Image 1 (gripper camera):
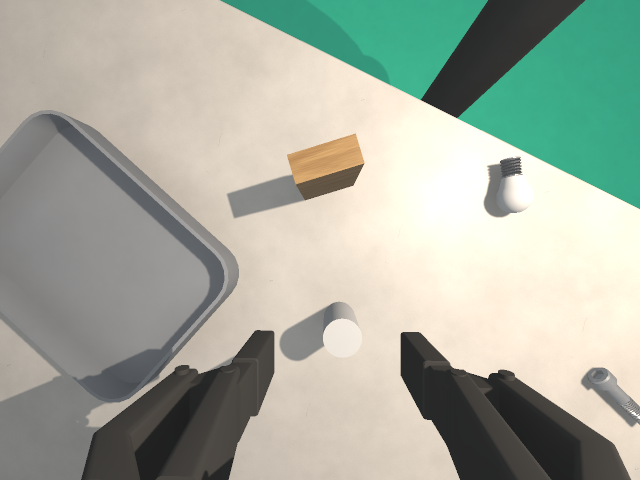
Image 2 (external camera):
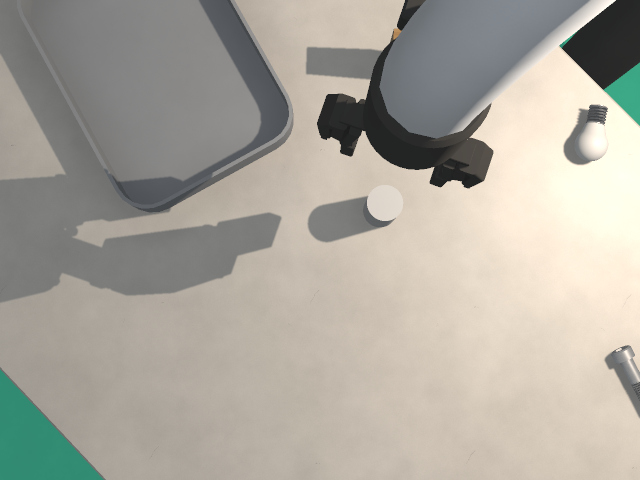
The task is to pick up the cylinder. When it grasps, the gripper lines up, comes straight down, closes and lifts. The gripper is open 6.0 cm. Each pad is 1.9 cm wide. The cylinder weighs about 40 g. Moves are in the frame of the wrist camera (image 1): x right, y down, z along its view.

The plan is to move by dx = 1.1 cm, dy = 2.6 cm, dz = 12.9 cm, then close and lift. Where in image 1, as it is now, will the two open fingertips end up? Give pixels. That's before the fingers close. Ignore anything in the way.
[308, 327] and [373, 327]

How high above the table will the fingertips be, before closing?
2.0 cm

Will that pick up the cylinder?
Yes.
